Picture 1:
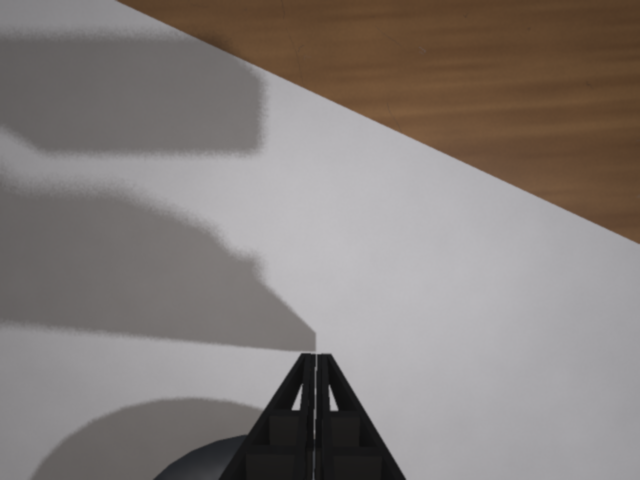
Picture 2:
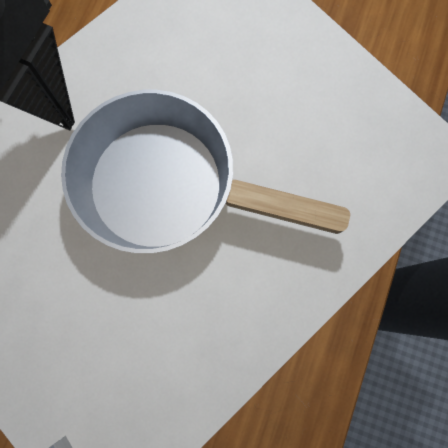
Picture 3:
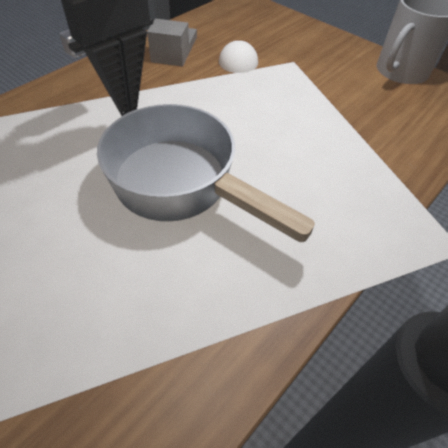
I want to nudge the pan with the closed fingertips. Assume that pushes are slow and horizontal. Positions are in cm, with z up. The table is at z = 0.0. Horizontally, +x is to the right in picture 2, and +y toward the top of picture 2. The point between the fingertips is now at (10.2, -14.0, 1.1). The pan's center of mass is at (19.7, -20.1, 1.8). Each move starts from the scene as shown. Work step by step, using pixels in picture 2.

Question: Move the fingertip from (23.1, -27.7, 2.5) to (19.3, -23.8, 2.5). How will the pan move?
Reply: Center of mass: (160, 181)
Path: (194, 259) to (154, 217)
Looking along the push, its line passes 2.8 cm left of the center of mass.
Pushing on the left turns it clockwise.
Answer: It slides, and turns clockwise by about 15° (seen from above).

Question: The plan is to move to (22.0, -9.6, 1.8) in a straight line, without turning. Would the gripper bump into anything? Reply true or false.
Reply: Path of the gripper's tip: (69, 125) to (186, 81)
Height above the table: 1.1 cm to 1.8 cm
After 4.3 cm, a finger hits the pan at (98, 106).
Answer: true

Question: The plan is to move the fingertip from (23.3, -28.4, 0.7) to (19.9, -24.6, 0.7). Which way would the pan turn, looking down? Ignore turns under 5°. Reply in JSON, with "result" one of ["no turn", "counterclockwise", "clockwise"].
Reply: Center of mass: (160, 181)
Path: (198, 269) to (162, 229)
Looking along the push, its line passes 2.9 cm left of the center of mass.
Pushing on the left turns it clockwise.
Answer: {"result": "clockwise"}
